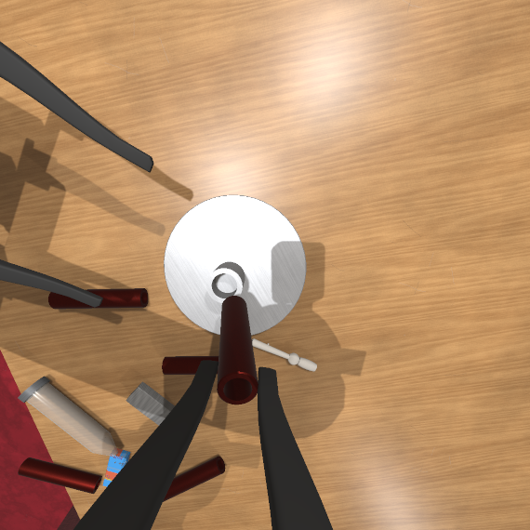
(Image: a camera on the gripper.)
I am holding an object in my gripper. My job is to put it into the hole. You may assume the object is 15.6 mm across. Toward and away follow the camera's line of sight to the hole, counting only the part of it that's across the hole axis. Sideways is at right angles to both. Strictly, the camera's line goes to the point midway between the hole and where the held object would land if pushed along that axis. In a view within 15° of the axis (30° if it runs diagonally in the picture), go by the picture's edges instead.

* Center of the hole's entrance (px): (224, 286)
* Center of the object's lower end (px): (234, 307)
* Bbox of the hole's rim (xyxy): [211, 273, 237, 298]
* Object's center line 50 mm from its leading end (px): (236, 353)
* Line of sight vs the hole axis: 15°
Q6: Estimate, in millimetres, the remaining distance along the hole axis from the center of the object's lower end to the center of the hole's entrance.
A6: Unclear when looking along the axis: roughly 0 to 20 mm. A side view would help.
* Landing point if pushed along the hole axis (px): (236, 300)
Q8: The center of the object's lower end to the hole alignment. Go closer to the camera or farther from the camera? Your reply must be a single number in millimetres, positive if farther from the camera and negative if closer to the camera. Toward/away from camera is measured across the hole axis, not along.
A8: -5.7
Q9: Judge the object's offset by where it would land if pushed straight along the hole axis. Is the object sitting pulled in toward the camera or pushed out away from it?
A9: Pushed out away from the camera, 5.7 mm.
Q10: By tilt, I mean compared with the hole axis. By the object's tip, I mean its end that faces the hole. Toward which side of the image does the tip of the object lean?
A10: Left
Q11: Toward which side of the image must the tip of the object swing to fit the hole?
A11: Right
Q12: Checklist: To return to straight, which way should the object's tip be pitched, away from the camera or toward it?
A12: The tip should be pitched 4° away from the camera.
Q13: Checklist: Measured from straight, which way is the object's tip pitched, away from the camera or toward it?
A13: The tip is pitched 4° toward the camera.
